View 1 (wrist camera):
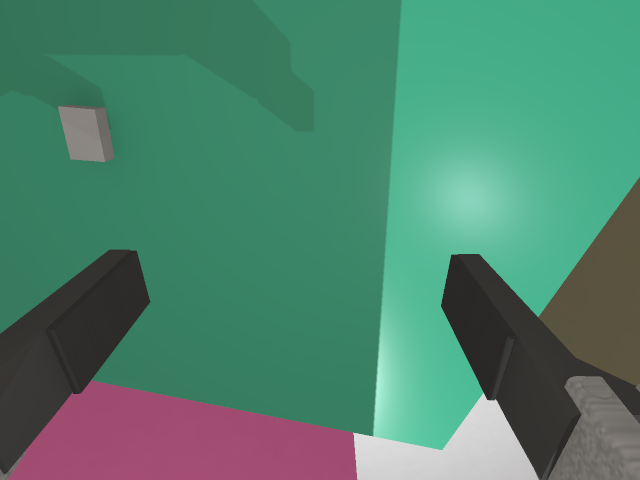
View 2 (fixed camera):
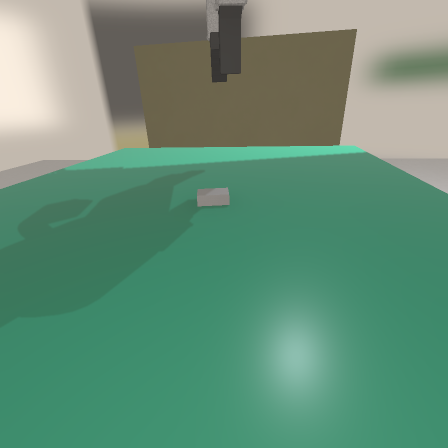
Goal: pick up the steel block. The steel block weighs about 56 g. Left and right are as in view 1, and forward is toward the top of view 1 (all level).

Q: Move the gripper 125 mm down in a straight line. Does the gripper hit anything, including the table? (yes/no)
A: yes
